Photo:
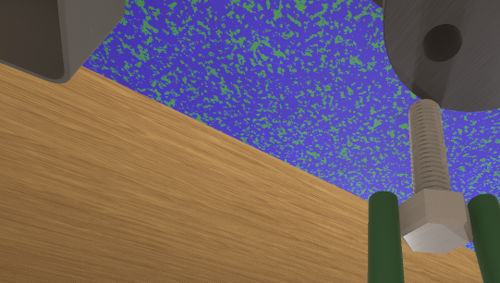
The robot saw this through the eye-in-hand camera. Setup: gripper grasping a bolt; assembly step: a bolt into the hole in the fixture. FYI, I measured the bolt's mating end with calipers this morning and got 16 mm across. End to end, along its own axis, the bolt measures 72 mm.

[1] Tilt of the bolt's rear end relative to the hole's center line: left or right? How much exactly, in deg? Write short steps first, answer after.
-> Tip at [424, 111]
50 mm back along its center line: [431, 192]
If it were straight, that would be at [434, 192]
The difference has a component of 2.3 px left
At about 2.5 px/mm, that's 2.3 / 2.5 = 0.9 mm
Its rear end leans asin(0.9 / 50) = 1° that way, so its tip points right
Answer: 1 degree left
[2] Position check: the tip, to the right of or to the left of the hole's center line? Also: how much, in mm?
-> 12.4 mm left
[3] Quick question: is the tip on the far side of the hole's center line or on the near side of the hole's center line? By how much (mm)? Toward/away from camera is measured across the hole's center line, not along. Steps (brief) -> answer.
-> Tip at [424, 111], hole at [442, 43]
Gap along the axis ≈ 0.3 mm
Pushed straight in, it lands at [424, 110]
Its miss has a component of 60.4 px to the far side
Scale that way ≈ 1.87 px/mm
Offset = 60.4 / 1.87 = 32.3 mm
Answer: 32.3 mm to the far side
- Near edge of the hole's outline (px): [439, 24]
